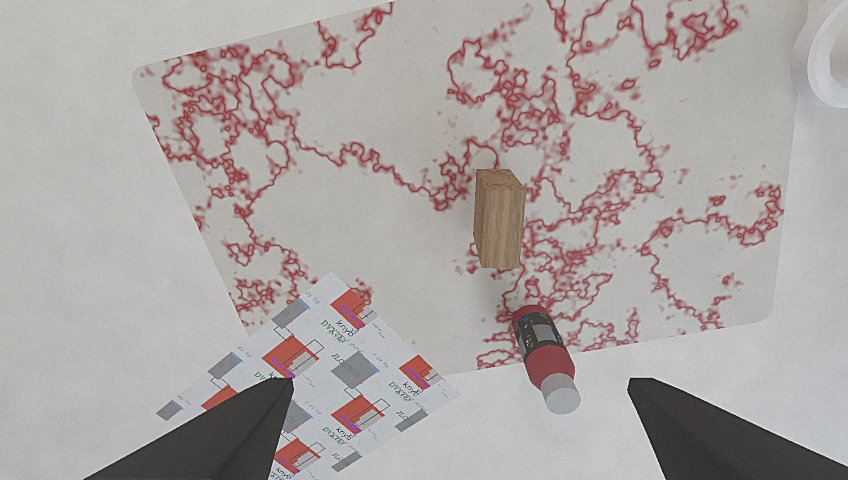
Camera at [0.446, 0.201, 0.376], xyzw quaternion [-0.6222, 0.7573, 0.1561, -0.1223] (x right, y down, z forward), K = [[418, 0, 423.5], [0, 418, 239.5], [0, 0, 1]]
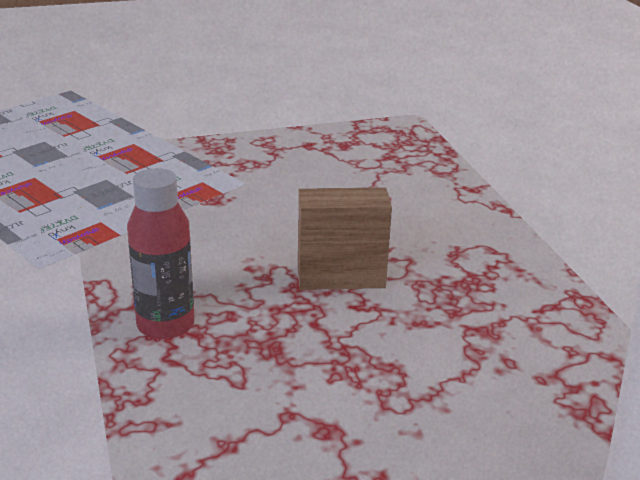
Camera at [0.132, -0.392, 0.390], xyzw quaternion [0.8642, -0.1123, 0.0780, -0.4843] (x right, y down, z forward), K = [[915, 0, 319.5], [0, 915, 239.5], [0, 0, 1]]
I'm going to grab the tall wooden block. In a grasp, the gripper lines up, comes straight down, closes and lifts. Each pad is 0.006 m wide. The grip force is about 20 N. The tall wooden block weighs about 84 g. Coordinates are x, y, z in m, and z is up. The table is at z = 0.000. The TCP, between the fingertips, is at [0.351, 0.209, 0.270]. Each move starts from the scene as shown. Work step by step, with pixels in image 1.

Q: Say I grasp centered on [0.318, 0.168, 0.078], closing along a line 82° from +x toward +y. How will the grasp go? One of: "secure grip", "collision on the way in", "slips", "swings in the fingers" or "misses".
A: Open fingertips: [432, 236] and [573, 230]
Their height above the table: 0.078 m
Way in: clear.
Between the pads: nothing. They close 0.008 m short of it.
Answer: misses

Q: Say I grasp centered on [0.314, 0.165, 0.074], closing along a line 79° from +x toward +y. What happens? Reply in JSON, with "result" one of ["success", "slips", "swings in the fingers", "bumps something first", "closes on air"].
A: Open fingertips: [436, 235] and [575, 234]
Their height above the table: 0.074 m
Way in: clear.
Between the pads: nothing. They close 0.003 m short of it.
Answer: {"result": "closes on air"}

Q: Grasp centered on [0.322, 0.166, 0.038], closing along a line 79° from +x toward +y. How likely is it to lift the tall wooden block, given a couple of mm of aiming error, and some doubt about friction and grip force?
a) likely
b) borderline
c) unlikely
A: Open fingertips: [433, 210] and [560, 210]
Their height above the table: 0.038 m
Way in: clear.
The fingers overlap it by 0.032 m from their tips.
Width at the pads: 0.030 m
Once gripped, the pads press on it head-on.
Weight: about 84 g
Center of mass: [496, 215], 0.006 m horizontally from the middle of where it's gripped
The pads can hold that.
Answer: a

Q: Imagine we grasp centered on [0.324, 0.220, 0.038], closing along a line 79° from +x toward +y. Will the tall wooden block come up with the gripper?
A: Open fingertips: [370, 220] and [496, 219]
Their height above the table: 0.038 m
Way in: a finger hits the tall wooden block at [502, 236].
Answer: No

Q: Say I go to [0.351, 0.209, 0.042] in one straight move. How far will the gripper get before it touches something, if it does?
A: Path of the gripper's tip: [460, 383] to [440, 189]
Height above the table: 0.270 m to 0.042 m
After 0.200 m, a finger hits the tall wooden block at [512, 201].
Answer: About 0.200 m
